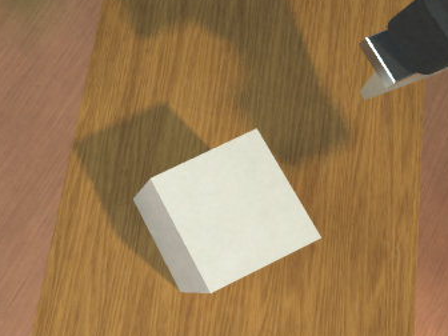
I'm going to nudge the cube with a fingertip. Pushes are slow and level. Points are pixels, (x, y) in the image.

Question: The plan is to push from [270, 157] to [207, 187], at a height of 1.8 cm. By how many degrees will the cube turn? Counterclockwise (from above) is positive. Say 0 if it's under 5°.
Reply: 25

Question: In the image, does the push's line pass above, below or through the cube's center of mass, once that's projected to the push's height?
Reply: Above it

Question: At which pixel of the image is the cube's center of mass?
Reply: [215, 216]

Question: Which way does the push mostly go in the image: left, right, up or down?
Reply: left
